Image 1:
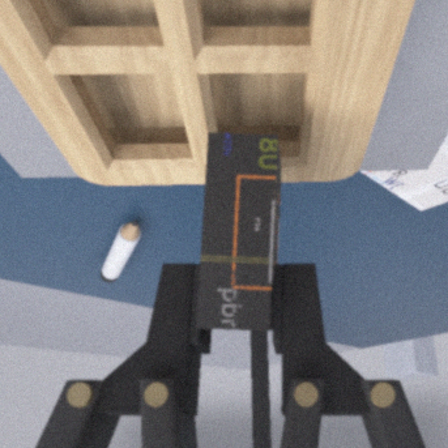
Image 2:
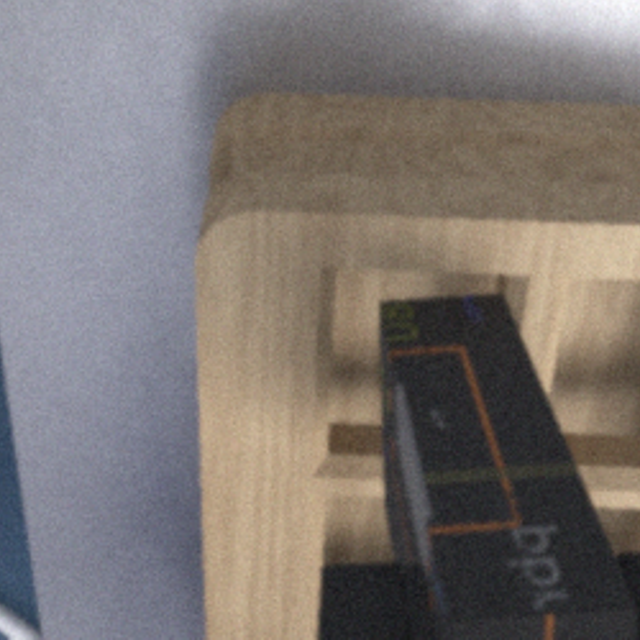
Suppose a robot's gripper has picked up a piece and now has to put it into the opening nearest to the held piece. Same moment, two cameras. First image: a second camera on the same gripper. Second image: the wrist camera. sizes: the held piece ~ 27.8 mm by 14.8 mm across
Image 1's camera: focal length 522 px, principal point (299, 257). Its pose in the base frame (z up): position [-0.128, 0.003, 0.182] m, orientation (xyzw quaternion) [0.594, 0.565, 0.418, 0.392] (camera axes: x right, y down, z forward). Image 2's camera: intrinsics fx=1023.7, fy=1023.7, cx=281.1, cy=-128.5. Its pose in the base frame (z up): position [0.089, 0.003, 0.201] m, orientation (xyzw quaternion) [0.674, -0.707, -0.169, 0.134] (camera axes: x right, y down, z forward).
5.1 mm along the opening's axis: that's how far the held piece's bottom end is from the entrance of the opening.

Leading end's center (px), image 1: (248, 154)
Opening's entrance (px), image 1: (259, 127)
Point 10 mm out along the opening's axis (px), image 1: (261, 164)
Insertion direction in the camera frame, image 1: [-0.05, -0.94, 0.34]
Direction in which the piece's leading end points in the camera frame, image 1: [0.04, -0.99, 0.12]
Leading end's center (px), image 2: (442, 400)
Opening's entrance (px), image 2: (414, 382)
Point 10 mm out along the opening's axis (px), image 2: (420, 457)
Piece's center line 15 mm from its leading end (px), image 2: (470, 500)
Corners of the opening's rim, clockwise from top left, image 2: (336, 280), (511, 287), (483, 475), (327, 468)
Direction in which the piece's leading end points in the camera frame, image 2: [-0.04, -0.20, 0.98]
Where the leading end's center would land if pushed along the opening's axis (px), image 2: (438, 364)
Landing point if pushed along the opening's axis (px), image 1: (248, 135)
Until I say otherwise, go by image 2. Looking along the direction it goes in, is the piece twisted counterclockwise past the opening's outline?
Yes.
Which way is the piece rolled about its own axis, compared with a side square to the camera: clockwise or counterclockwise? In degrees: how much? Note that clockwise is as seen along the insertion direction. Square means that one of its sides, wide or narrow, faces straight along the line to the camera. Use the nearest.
13 degrees clockwise
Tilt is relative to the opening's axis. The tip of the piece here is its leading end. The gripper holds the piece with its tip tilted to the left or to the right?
The tip is tilted to the left.
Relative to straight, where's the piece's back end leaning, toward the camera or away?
It's leaning toward the camera.
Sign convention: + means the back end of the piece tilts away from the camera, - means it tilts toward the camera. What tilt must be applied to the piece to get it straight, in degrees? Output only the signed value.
+13
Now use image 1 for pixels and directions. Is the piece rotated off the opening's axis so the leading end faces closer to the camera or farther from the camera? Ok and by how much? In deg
14 degrees closer
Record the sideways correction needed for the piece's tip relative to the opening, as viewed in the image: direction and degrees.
Left, 4°
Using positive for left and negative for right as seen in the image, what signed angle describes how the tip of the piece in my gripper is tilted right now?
-4°
